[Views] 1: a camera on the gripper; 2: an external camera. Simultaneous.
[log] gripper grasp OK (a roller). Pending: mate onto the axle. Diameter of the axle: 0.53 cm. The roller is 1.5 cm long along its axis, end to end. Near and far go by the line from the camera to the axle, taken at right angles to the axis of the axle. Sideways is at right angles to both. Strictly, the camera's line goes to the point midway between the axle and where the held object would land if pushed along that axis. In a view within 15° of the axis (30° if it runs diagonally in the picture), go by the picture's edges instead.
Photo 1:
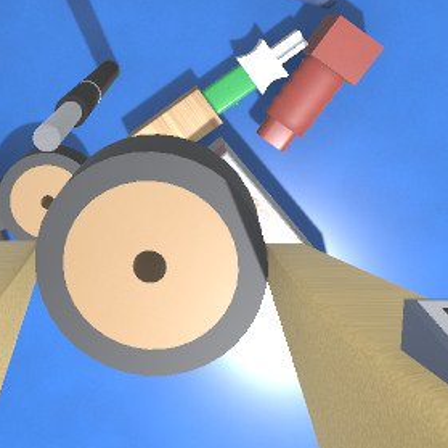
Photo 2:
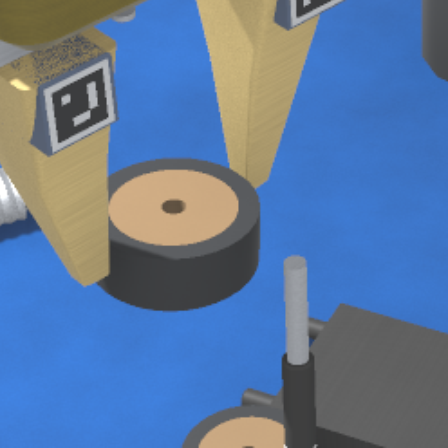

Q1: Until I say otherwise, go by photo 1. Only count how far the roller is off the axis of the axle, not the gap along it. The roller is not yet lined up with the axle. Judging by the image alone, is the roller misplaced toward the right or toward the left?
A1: Toward the right
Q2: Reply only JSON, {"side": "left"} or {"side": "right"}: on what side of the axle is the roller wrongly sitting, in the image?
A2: {"side": "right"}
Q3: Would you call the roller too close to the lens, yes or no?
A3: No
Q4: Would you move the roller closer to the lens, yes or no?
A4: Yes
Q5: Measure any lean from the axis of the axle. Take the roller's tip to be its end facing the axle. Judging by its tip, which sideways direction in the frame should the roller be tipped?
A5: Left
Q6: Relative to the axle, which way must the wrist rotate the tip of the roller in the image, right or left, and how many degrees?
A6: Left, 3.2 degrees
